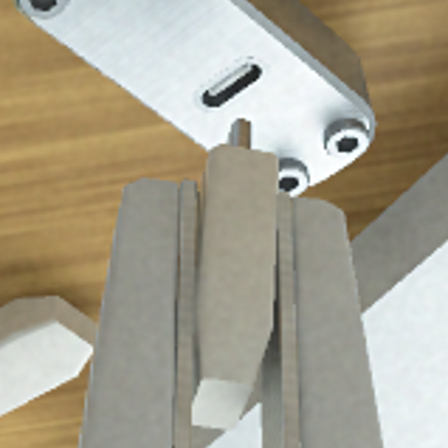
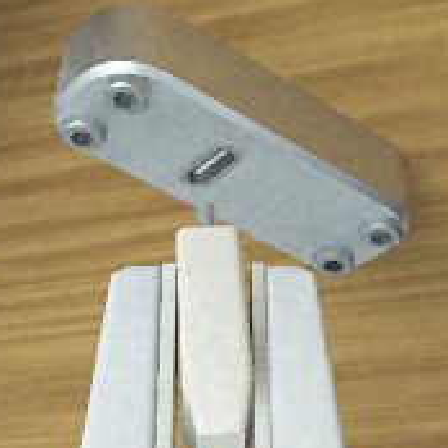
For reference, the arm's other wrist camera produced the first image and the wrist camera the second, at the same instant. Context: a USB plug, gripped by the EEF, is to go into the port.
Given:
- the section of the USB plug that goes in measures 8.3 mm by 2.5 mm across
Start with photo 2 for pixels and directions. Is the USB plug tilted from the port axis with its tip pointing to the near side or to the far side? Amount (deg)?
far side, 7°

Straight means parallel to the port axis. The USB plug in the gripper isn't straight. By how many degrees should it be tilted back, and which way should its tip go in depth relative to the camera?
7°, tip toward the camera

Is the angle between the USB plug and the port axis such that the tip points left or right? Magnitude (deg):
left, 7°

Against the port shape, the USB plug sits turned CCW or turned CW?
CCW

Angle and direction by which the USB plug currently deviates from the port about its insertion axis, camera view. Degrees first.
38° counterclockwise
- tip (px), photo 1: (237, 139)
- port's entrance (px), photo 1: (231, 85)
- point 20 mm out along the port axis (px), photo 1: (246, 204)
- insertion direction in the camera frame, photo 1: [-0.09, -0.69, 0.72]
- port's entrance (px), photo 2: (210, 167)
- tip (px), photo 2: (205, 223)
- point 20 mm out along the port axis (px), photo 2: (198, 291)
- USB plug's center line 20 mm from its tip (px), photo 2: (213, 346)
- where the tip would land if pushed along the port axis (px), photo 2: (210, 166)
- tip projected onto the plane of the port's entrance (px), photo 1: (230, 85)

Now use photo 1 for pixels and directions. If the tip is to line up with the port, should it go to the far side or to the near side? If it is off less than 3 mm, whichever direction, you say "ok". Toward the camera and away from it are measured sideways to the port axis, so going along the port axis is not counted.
ok

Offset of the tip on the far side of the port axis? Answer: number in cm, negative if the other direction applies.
0.0
